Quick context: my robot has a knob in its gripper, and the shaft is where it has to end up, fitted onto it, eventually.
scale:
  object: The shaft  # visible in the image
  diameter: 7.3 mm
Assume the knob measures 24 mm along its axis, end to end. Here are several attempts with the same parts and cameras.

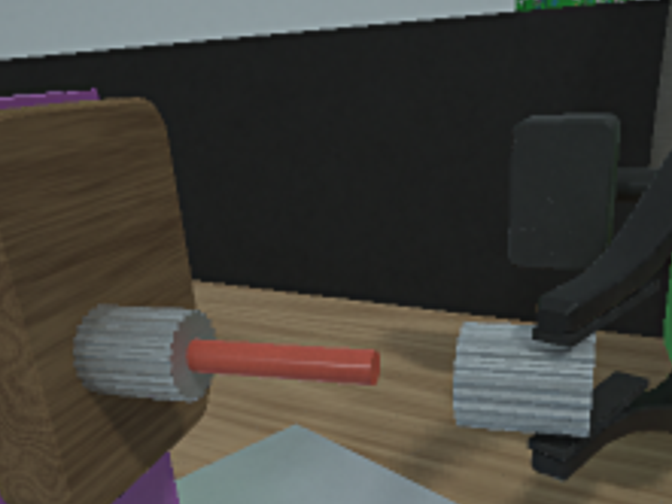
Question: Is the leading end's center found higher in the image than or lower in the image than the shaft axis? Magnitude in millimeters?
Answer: 0.0 mm
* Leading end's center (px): (462, 374)
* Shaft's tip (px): (375, 368)
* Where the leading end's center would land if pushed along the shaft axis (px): (375, 368)
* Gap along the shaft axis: 17.5 mm

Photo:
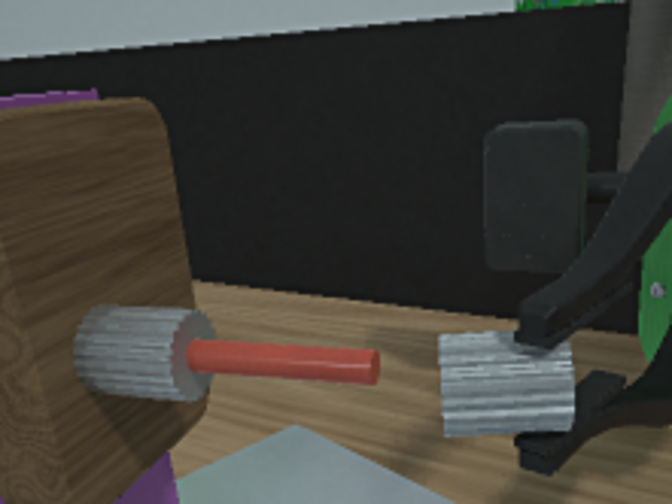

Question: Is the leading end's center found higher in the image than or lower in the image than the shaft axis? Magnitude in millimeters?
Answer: Lower, 2.5 mm
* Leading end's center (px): (441, 385)
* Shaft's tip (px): (375, 368)
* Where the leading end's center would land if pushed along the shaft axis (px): (377, 380)
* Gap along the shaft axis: 13.3 mm

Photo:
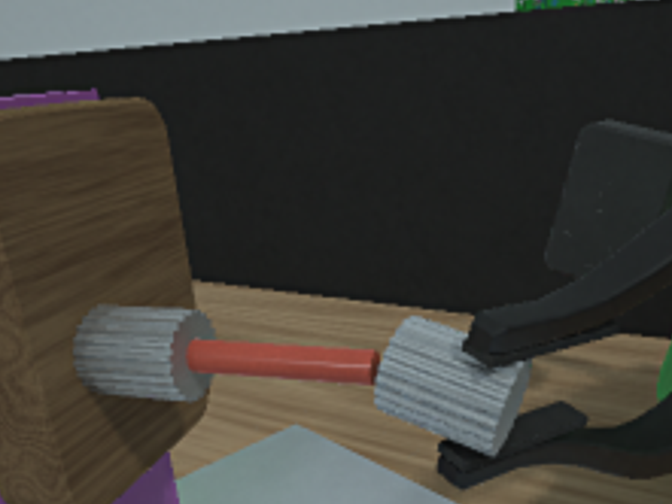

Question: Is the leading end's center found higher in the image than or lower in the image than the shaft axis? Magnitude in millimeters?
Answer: Higher, 1.2 mm
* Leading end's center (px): (398, 363)
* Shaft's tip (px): (375, 368)
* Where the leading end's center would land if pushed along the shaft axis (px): (375, 361)
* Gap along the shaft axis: 4.8 mm

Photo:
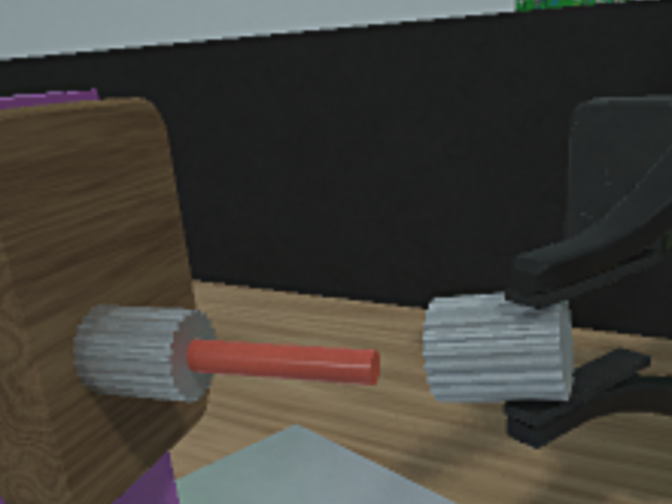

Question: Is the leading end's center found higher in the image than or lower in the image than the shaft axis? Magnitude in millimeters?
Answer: Higher, 4.3 mm
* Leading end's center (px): (438, 350)
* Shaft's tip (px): (375, 368)
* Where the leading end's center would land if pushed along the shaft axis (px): (374, 346)
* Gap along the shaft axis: 13.0 mm

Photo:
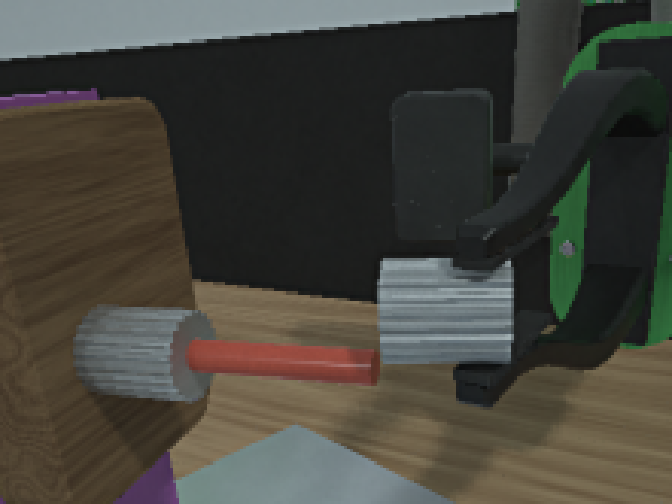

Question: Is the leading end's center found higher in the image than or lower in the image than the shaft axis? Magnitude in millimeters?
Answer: Higher, 11.1 mm
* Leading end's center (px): (383, 312)
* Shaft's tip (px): (375, 368)
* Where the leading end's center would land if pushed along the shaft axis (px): (373, 311)
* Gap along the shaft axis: 2.0 mm

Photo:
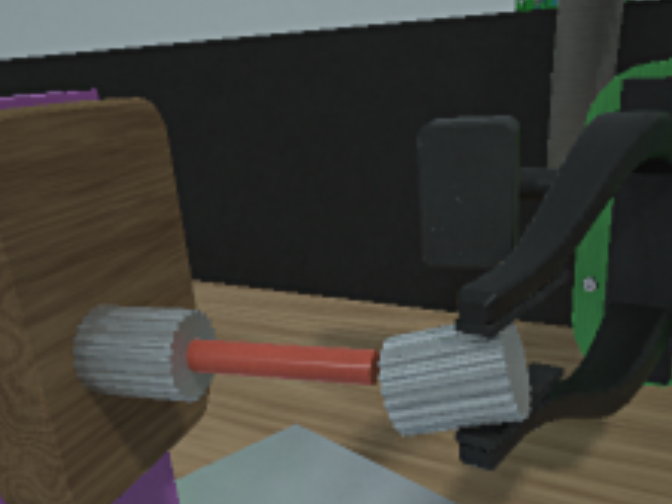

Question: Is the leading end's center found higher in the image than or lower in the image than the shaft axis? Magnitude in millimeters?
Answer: Lower, 3.3 mm
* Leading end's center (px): (399, 386)
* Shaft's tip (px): (375, 368)
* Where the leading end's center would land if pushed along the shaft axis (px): (376, 384)
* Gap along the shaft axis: 4.8 mm

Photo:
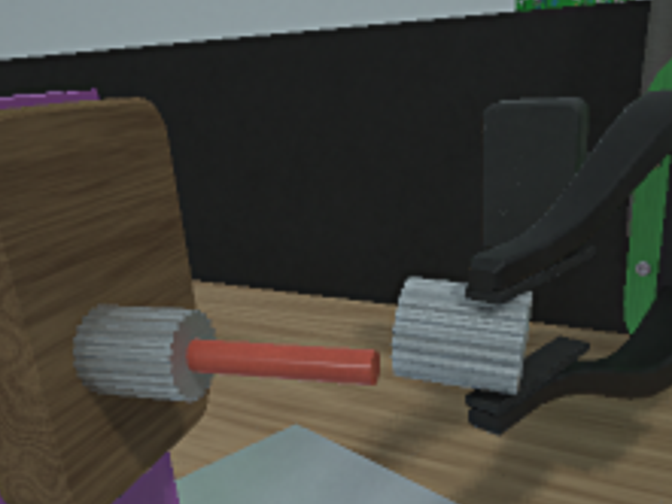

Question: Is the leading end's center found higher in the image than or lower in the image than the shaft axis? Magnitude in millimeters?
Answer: Higher, 8.6 mm
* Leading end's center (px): (404, 326)
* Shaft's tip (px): (375, 368)
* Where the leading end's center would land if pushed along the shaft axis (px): (381, 325)
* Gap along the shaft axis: 4.9 mm
